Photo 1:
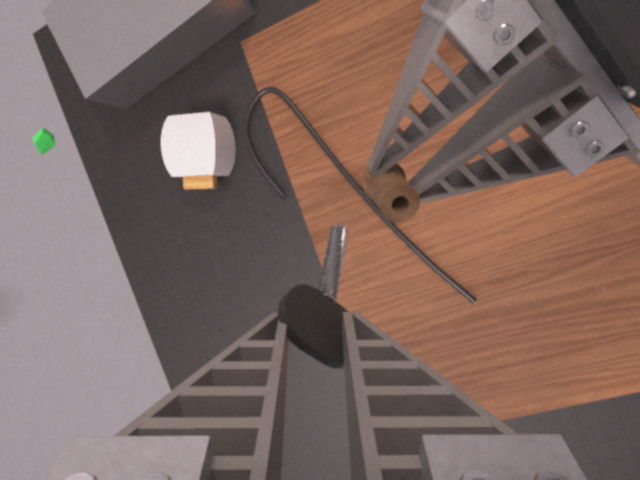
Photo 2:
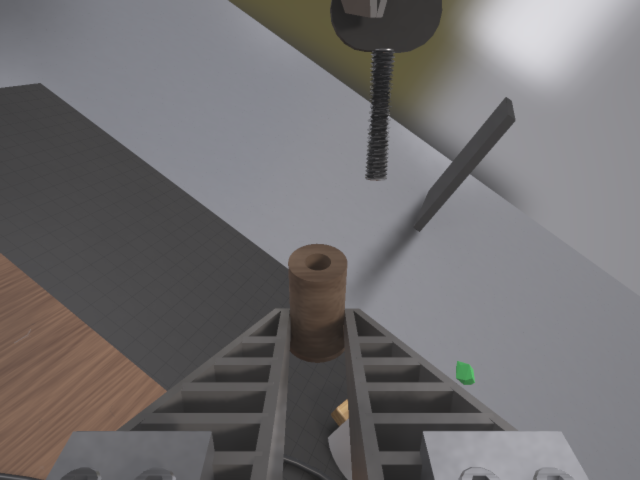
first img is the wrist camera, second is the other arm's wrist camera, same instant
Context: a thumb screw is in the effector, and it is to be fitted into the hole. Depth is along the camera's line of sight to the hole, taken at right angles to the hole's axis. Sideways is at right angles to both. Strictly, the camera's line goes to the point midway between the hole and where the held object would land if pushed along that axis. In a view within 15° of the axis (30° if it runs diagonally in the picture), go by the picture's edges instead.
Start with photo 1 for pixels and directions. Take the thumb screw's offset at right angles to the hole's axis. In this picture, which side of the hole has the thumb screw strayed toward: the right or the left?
It has strayed toward the left.
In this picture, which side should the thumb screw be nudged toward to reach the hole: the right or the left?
It should be nudged toward the right.
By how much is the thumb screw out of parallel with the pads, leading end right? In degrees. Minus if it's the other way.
9
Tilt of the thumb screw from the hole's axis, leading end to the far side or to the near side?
near side
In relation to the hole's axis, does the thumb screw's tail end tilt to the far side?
yes
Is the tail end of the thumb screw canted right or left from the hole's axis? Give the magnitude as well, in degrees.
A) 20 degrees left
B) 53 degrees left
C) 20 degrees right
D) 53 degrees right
A
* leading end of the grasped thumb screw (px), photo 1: (339, 230)
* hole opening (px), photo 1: (400, 204)
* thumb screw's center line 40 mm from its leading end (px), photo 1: (316, 350)
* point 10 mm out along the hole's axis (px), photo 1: (409, 217)
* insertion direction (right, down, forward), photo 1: [-0.10, -0.42, 0.90]
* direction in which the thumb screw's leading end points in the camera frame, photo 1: [0.16, -0.63, 0.76]
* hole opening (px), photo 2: (317, 261)
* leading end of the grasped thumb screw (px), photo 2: (375, 179)
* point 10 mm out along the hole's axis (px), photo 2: (318, 221)
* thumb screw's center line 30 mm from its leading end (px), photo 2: (384, 30)
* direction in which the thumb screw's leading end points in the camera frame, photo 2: [-0.02, 0.96, 0.27]
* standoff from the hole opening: 10.4 mm
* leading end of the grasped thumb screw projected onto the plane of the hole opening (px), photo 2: (372, 218)
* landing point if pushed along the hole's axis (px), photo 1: (334, 216)
